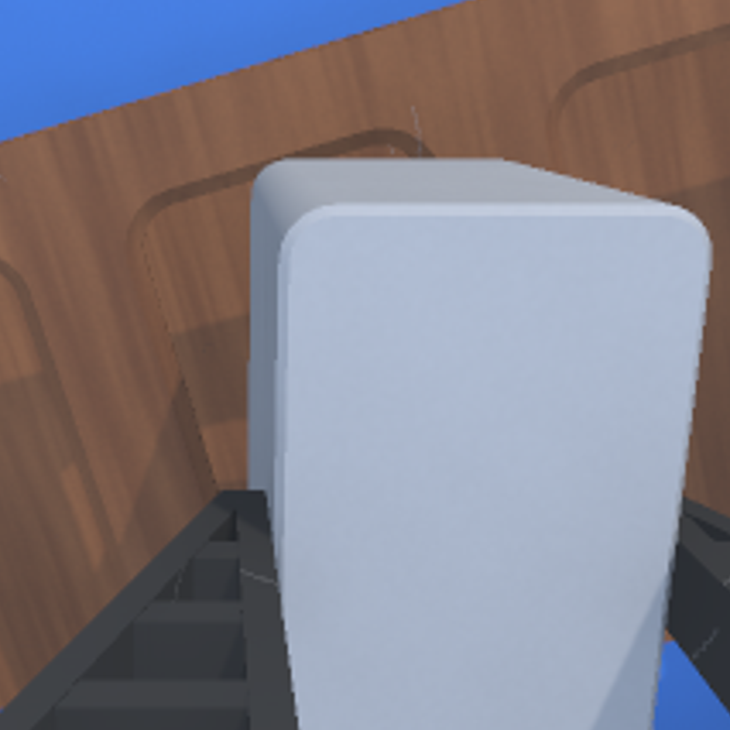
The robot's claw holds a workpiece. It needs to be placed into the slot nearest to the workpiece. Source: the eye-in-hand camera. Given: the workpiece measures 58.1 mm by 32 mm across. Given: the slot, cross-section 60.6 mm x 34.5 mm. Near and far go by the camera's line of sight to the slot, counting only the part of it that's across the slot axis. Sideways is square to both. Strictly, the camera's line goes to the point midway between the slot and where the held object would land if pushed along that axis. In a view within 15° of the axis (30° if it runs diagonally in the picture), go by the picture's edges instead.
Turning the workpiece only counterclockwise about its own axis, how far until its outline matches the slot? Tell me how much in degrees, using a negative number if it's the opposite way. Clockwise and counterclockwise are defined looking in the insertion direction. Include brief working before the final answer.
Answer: Across its leading end, its midline runs from (254, 404) to (508, 403)
Matched to the slot, that would run from (259, 438) to (505, 369)
So it's rolled about 16° clockwise
Answer: 16
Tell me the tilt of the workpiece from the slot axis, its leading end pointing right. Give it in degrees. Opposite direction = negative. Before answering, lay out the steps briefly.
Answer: Leading end at (381, 404)
30 mm back along its center line: (435, 501)
If it were straight, that would be at (431, 505)
The difference has a component of 5.1 px right
At about 10.88 px/mm, that's 5.1 / 10.88 = 0.5 mm
Its back end leans asin(0.5 / 30) = 1° that way, so its leading end points left
Answer: -1
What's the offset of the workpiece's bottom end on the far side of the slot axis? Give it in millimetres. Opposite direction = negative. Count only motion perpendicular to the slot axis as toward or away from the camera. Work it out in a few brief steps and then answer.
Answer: Leading end at (381, 404), slot at (336, 413)
Gap along the axis ≈ 3.6 mm
Pushed straight in, it lands at (376, 394)
Its miss has a component of 1.3 px towards the camera
Scale that way ≈ 7.62 px/mm
Offset = 1.3 / 7.62 = 0.2 mm
Answer: -0.2
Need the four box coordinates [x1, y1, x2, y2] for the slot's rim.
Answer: [130, 134, 521, 654]
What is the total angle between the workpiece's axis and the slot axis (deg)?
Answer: 1
